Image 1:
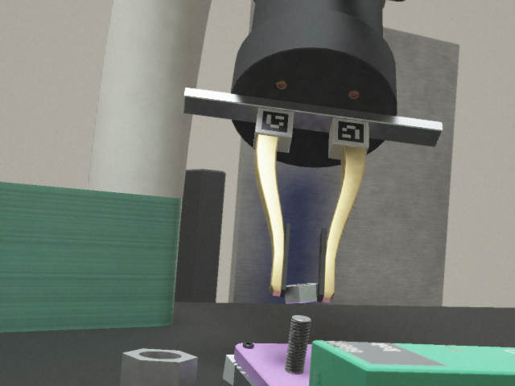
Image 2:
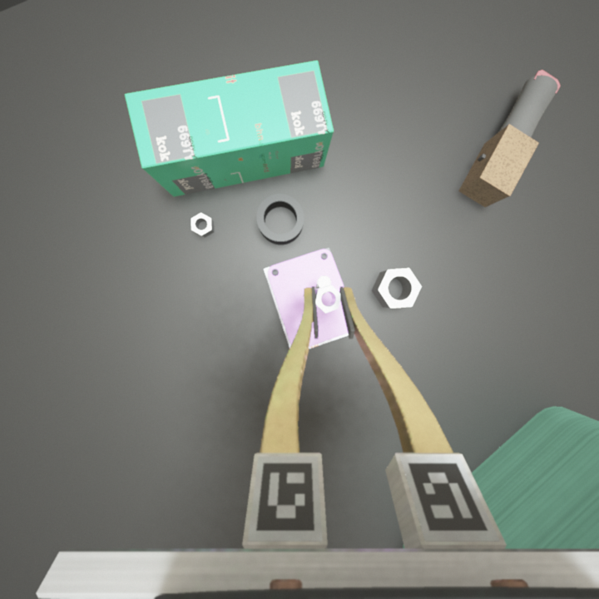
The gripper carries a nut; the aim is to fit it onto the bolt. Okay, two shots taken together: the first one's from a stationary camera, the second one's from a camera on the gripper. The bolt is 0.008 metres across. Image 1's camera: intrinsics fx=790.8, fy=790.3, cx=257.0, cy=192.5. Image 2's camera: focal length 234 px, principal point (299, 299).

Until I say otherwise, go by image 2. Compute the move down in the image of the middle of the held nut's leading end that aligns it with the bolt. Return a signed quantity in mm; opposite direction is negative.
-10

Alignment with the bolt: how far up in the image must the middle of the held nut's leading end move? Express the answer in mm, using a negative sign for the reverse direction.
+10

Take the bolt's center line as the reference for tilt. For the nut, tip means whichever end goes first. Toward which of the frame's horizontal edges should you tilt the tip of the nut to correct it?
Toward the bottom edge

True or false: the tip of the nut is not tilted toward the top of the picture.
False
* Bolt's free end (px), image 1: (301, 318)
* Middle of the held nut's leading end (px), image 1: (302, 301)
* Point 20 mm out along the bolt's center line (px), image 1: (308, 268)
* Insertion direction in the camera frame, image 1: [-0.13, 0.98, 0.13]
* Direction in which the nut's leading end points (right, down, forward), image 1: [0.08, 0.99, -0.07]
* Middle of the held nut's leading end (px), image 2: (324, 298)
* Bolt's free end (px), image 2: (324, 282)
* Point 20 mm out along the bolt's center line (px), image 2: (328, 272)
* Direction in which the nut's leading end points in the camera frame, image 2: [-0.21, -0.04, 0.98]
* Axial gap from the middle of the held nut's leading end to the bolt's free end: 4 mm
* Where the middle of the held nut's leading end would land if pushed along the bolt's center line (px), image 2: (323, 299)
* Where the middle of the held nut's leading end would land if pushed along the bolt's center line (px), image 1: (301, 310)

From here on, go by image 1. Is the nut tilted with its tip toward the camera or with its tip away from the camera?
It's tilted 10° with its tip toward the camera.

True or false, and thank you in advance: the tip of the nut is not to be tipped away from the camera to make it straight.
False
